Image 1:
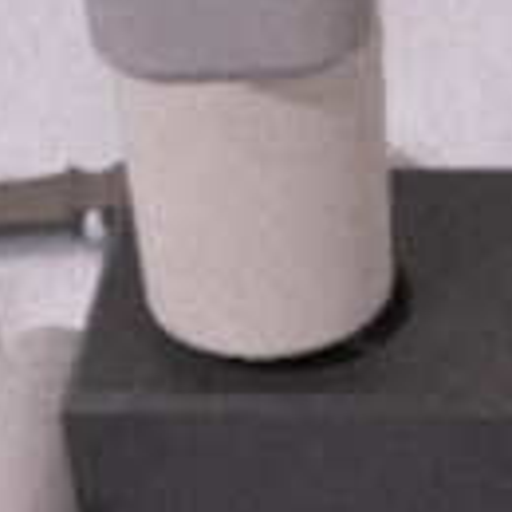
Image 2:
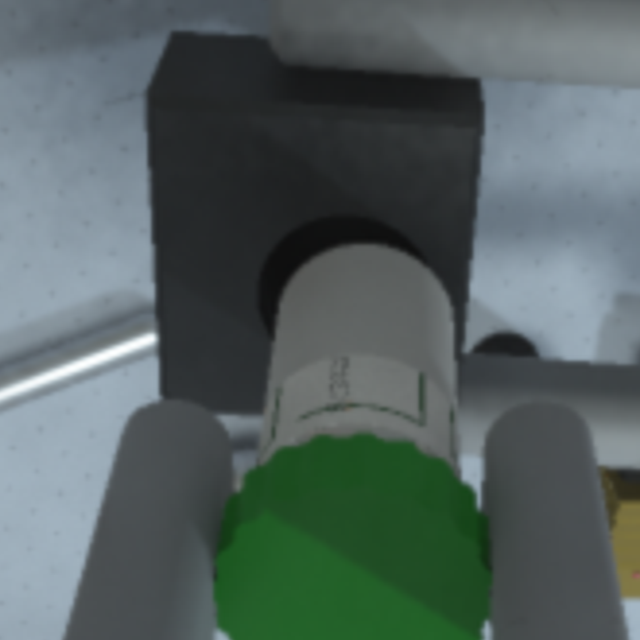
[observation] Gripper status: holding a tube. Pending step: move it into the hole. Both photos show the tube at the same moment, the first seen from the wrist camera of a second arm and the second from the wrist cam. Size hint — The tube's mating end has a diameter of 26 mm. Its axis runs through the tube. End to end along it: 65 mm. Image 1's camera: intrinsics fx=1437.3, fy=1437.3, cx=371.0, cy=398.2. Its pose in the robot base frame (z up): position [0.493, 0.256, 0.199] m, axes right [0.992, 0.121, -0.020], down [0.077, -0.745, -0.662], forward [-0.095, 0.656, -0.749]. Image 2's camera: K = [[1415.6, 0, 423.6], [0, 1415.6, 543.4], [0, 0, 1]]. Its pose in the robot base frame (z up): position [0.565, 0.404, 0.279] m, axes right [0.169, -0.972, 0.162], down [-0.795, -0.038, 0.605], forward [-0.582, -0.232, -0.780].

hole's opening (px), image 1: (290, 295)
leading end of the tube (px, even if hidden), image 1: (270, 288)
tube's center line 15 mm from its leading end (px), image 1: (258, 166)
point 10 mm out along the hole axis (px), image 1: (287, 218)
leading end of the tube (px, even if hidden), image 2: (365, 320)
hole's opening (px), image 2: (347, 299)
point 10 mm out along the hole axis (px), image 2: (344, 330)
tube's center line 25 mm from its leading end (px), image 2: (361, 412)
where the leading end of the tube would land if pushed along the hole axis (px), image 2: (366, 311)
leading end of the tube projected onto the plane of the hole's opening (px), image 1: (272, 311)
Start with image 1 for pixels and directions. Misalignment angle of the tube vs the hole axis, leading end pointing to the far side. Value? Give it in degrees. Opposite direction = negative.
0
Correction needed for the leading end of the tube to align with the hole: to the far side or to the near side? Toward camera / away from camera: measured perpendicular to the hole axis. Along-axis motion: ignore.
far side
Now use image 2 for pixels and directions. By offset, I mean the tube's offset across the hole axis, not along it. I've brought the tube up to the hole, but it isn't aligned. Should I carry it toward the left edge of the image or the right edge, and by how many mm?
The left edge, 3.0 mm
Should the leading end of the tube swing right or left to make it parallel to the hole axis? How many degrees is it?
0 deg
